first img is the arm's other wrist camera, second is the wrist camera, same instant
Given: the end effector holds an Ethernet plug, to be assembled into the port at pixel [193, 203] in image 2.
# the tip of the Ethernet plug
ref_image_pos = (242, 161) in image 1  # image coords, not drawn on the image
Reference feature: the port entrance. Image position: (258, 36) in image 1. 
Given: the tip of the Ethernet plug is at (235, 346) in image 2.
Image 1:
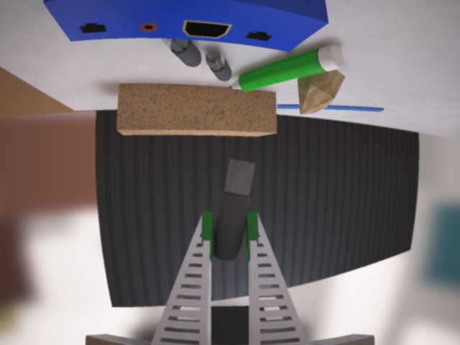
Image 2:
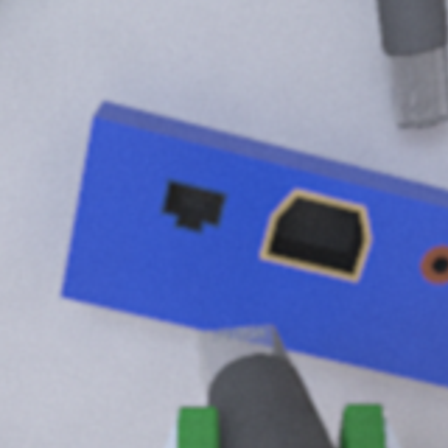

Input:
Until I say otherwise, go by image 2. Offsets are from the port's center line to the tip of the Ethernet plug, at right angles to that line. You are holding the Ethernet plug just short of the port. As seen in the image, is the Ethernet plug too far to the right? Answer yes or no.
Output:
Yes

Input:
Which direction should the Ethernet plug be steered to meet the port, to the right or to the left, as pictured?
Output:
It should be steered to the left.

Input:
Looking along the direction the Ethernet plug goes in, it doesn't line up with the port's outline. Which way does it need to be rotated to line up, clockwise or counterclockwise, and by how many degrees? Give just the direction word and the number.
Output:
clockwise 15

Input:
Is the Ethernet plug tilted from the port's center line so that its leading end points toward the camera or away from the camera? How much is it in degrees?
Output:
2 deg toward

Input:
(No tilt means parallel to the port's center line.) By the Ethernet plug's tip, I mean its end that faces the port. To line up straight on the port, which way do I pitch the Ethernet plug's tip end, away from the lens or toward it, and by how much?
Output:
Away from the lens, 2°

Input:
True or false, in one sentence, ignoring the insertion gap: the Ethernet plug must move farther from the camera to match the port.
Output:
False, it must not move farther from the camera.

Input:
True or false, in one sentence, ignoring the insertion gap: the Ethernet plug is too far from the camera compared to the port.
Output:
True, it is too far from the camera.

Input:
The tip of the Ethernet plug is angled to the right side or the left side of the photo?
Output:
It is angled to the left side.

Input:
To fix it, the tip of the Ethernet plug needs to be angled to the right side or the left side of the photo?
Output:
It needs to be angled to the right side.
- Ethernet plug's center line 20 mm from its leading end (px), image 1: (234, 204)
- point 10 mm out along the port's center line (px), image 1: (259, 54)
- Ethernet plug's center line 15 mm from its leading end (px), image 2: (254, 396)
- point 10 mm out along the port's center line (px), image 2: (191, 217)
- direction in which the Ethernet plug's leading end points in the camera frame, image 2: [-0.19, -0.50, 0.85]
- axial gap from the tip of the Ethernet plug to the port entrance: 0.0635 m
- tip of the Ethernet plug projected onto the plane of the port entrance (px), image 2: (237, 219)
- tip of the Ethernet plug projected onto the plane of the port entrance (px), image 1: (241, 33)

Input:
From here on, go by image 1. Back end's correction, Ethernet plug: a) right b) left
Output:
a

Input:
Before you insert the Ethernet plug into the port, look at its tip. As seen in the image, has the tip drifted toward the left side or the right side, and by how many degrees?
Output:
The right side, 10 degrees
